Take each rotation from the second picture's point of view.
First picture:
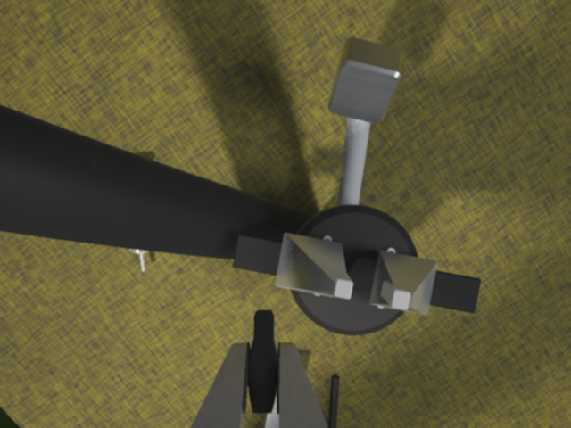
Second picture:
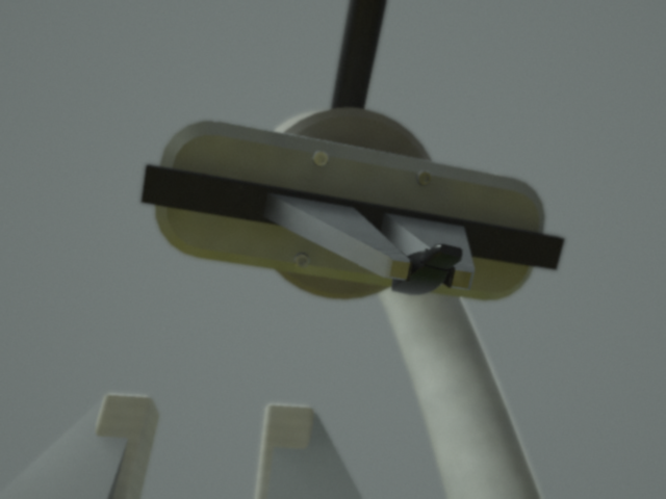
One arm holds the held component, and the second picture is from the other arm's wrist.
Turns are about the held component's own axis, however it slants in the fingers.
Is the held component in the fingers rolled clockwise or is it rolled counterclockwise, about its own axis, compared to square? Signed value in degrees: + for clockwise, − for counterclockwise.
4

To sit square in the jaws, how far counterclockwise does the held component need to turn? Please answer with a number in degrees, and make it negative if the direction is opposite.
4
